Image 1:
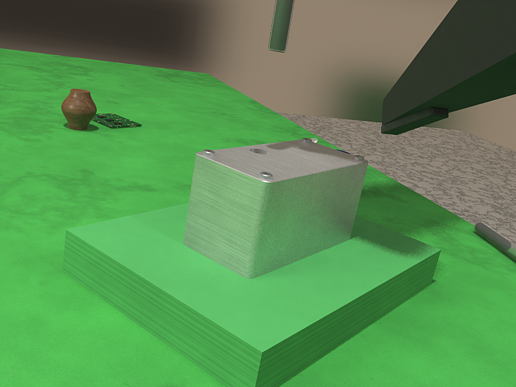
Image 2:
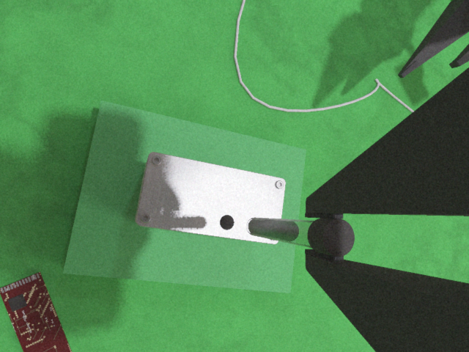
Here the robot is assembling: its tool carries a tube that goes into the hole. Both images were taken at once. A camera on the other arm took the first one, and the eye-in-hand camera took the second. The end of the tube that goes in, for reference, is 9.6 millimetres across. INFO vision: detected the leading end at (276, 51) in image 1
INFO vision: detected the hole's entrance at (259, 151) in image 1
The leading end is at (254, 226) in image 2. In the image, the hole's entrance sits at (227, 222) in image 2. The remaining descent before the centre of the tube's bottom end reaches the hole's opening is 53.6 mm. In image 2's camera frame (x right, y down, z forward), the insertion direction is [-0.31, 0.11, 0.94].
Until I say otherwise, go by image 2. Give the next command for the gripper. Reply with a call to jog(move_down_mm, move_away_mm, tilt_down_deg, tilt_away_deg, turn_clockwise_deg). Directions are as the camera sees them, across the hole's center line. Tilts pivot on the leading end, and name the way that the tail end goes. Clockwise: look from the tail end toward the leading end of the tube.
jog(-1.0, 1.3, -1, 0, 0)
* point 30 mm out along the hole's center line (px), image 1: (268, 96)
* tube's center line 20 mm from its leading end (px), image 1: (283, 11)
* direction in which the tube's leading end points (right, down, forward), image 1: [-0.16, 0.94, 0.30]
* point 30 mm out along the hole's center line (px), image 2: (241, 223)
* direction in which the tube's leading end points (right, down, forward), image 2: [-0.31, 0.09, 0.95]
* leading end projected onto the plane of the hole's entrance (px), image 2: (225, 223)
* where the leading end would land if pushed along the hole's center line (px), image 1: (258, 150)
